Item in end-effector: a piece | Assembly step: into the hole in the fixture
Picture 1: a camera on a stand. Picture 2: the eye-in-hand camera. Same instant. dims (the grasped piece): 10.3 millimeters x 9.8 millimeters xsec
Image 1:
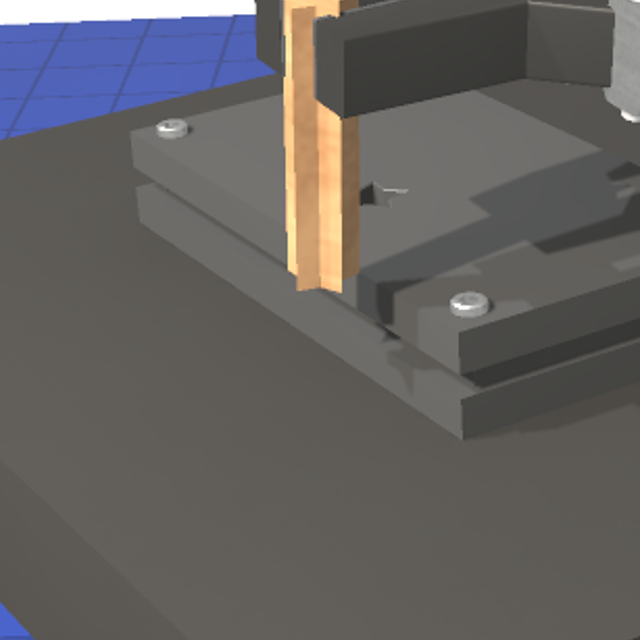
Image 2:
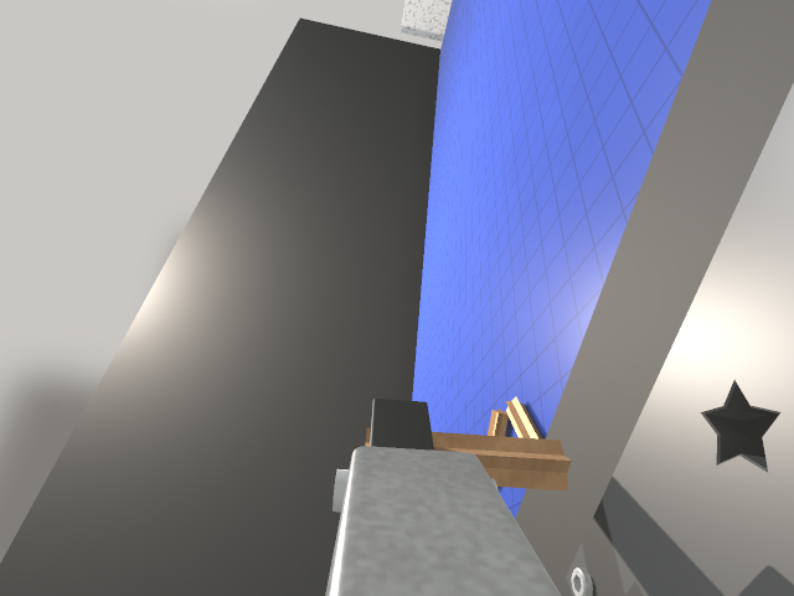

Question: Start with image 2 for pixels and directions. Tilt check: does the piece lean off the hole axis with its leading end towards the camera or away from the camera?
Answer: towards
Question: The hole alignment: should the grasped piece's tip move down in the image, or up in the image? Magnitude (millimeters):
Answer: 10.5 mm up
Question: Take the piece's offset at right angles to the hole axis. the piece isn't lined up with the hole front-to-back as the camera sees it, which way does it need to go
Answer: forward, toward the camera
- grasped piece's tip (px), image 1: [322, 277]
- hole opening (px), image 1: [369, 195]
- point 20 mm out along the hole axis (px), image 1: [362, 75]
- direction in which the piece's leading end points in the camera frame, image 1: [0.01, 0.85, 0.53]
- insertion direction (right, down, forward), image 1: [0.06, 0.89, 0.45]
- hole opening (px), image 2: [737, 427]
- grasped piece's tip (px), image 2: [561, 466]
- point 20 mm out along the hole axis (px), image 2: [596, 404]
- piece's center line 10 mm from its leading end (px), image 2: [515, 463]
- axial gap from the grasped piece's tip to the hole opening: 4.0 mm
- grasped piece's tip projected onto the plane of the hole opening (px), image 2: [578, 469]
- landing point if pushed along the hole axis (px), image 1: [324, 302]
